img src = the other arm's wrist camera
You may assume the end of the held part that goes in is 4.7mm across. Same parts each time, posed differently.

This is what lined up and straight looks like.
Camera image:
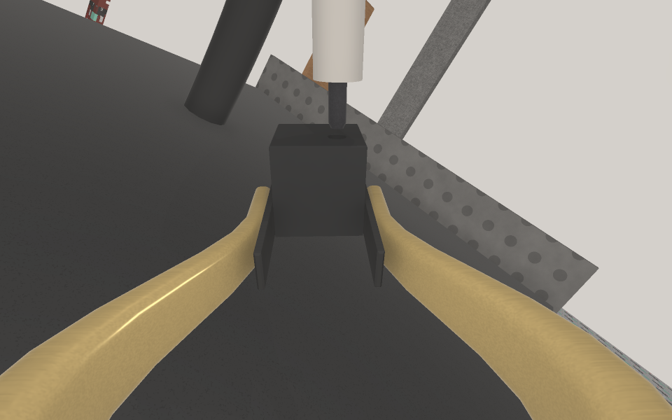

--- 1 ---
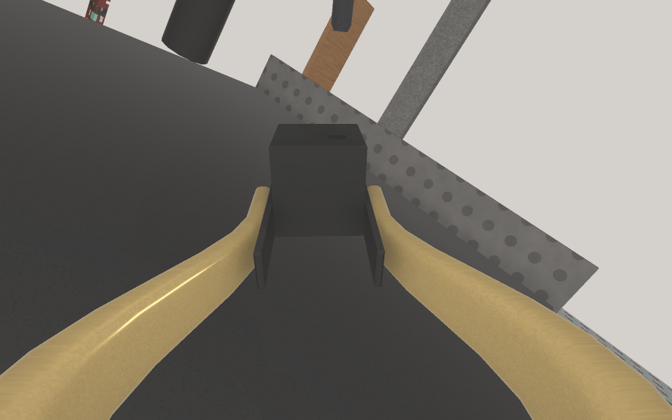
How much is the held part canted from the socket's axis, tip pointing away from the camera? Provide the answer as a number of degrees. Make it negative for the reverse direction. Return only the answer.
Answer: -2

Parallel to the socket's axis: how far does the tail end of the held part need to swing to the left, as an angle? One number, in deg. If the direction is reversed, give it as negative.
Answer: +5
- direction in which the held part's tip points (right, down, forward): [-0.10, 0.91, 0.41]

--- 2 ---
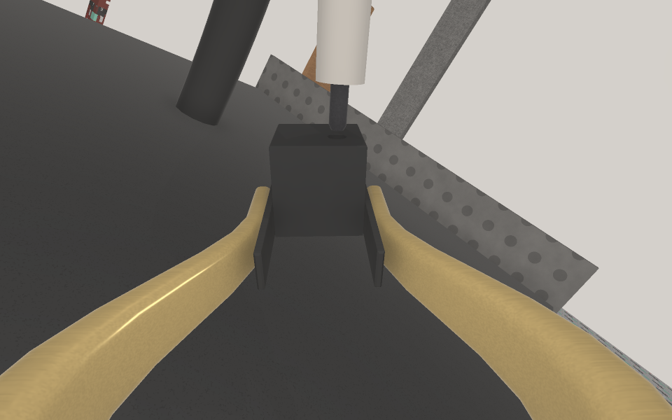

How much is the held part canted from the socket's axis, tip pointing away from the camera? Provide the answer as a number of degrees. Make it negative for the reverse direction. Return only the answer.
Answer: -1

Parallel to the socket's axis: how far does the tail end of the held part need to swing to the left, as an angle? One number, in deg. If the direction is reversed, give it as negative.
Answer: +3
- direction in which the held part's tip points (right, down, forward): [-0.06, 0.90, 0.44]

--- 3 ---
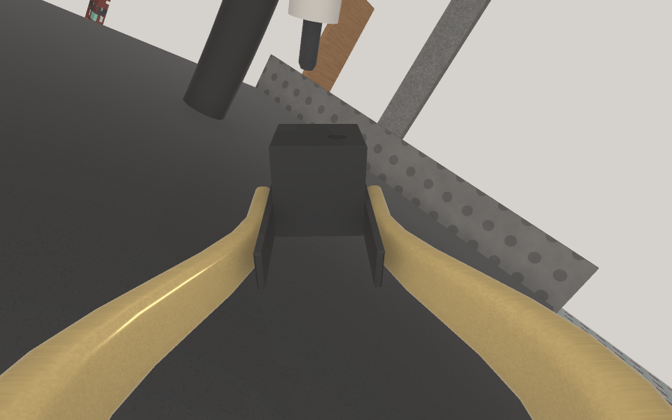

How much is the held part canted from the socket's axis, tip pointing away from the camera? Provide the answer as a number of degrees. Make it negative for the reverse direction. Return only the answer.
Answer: +8

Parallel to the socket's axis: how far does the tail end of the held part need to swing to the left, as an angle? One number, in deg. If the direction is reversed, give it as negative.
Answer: +9
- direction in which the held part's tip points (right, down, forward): [-0.18, 0.81, 0.56]

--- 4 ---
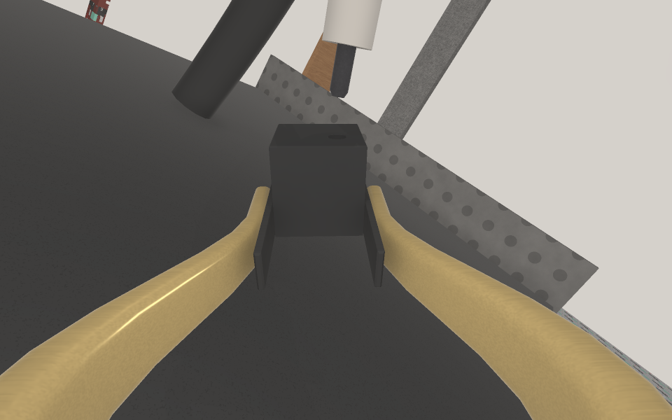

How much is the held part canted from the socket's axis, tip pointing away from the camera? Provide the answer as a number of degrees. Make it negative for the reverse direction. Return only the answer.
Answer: -4

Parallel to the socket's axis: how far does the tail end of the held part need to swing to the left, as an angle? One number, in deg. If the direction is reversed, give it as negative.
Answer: +10
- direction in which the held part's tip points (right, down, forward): [-0.18, 0.91, 0.38]
